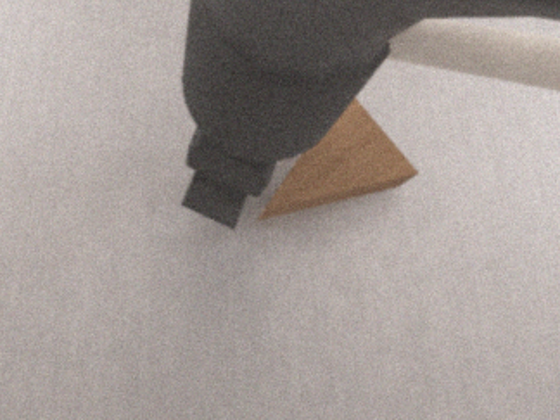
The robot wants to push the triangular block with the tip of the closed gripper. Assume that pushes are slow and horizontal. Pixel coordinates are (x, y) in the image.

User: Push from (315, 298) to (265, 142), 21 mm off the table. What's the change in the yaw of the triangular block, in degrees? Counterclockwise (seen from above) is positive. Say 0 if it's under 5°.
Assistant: -57
